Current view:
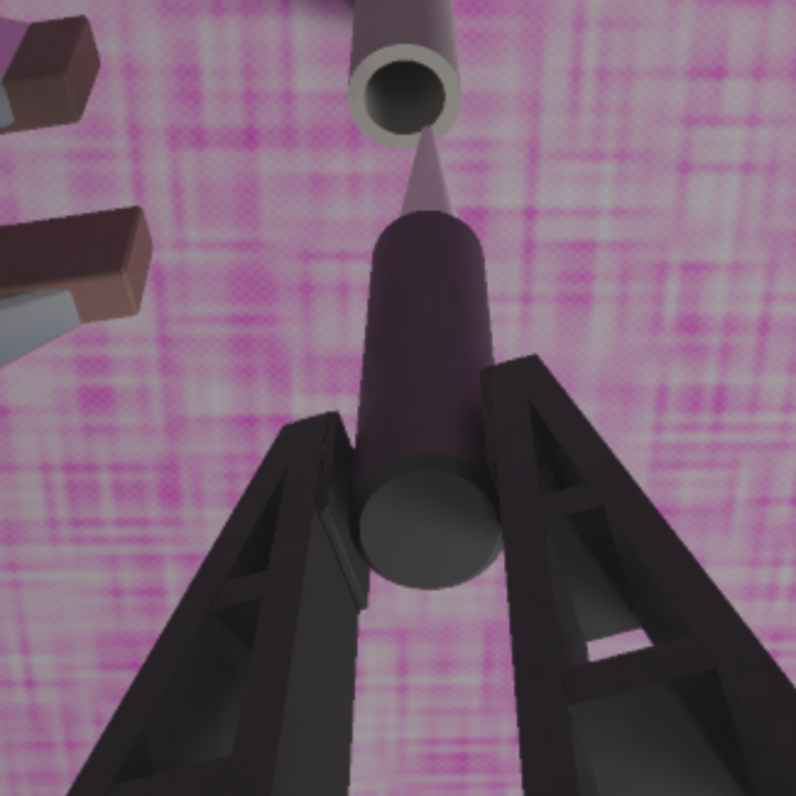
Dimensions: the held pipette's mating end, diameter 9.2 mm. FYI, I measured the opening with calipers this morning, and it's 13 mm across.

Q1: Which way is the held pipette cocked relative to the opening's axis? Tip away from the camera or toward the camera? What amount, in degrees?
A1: Away, 5°

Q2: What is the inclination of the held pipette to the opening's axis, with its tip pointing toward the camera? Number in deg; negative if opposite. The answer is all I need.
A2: -5

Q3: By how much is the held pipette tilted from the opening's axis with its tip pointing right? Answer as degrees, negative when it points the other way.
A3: 1

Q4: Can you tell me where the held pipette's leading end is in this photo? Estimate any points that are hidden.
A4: (427, 131)

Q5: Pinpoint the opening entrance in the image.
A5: (404, 97)

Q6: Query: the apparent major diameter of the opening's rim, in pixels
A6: 82 px

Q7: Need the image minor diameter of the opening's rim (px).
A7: 75 px

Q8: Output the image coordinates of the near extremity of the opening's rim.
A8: (403, 59)

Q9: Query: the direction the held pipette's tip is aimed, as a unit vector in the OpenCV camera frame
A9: [0.00, -0.32, 0.95]

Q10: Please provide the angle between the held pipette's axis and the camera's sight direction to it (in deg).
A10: 19°

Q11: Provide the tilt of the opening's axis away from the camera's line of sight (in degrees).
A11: 23°

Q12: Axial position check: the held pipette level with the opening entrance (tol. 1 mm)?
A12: No

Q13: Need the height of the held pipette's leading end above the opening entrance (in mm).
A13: 11.9 mm

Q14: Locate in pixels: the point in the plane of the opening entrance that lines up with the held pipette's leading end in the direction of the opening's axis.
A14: (425, 100)

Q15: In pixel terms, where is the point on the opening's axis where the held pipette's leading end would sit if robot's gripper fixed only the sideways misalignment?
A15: (405, 128)
